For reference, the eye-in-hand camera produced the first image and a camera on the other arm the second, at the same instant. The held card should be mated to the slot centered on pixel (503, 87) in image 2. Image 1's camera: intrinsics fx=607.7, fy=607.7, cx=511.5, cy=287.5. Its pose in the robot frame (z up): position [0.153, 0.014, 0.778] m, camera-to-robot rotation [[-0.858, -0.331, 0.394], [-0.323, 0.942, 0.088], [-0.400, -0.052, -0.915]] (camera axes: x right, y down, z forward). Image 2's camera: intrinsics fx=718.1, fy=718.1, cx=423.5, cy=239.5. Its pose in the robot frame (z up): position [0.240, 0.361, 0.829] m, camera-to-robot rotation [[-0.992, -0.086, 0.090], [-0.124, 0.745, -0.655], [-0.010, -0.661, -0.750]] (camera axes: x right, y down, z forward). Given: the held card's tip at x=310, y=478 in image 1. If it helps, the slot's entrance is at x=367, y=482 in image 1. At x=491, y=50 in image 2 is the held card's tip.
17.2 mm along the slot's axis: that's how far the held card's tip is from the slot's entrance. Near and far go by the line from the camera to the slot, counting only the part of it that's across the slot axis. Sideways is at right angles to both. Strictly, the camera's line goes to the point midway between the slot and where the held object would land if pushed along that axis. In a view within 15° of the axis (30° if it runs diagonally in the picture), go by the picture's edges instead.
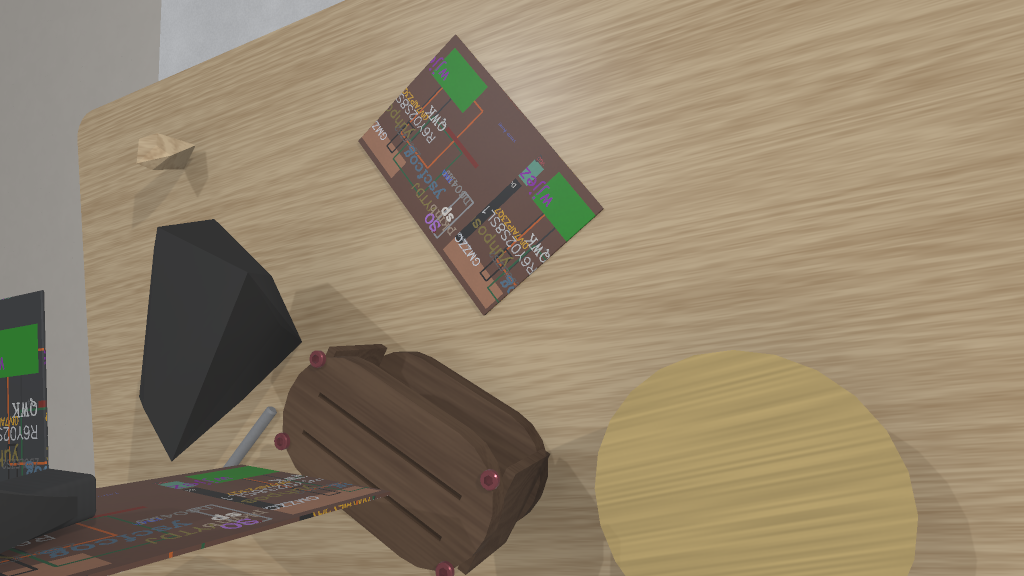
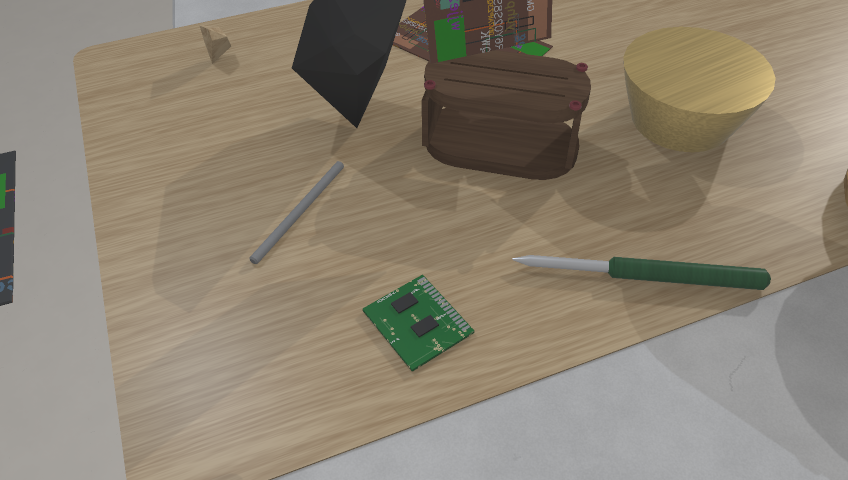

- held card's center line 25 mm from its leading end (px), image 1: x=227, y=495
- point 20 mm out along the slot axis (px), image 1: x=319, y=501
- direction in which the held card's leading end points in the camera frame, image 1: [0.47, 0.11, 0.88]
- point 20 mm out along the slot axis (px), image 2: x=507, y=49
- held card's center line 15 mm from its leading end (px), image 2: x=489, y=19
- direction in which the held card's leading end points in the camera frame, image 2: [0.10, 0.69, 0.72]
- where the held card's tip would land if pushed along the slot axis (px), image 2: x=488, y=83
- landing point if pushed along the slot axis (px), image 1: x=352, y=464
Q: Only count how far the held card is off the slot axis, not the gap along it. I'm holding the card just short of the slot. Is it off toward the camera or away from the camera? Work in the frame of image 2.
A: It's off away from the camera.
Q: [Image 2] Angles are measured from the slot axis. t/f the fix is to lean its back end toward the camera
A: true
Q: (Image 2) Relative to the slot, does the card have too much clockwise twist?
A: No.
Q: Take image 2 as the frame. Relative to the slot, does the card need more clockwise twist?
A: Yes.
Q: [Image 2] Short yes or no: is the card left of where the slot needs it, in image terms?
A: Yes
